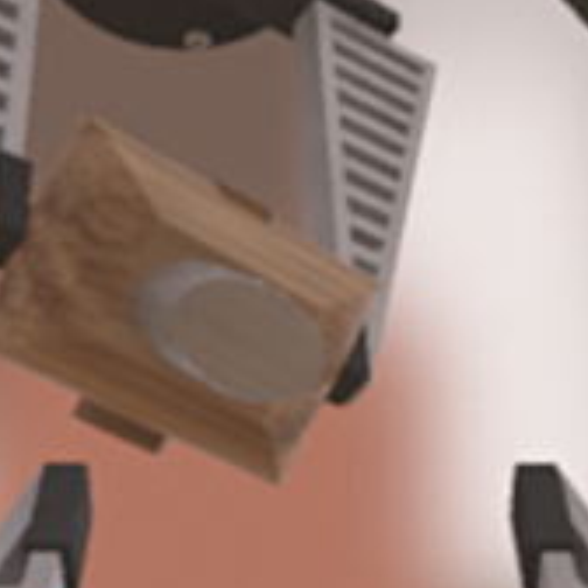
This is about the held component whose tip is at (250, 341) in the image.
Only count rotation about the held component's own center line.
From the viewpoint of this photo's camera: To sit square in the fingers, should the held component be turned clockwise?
No
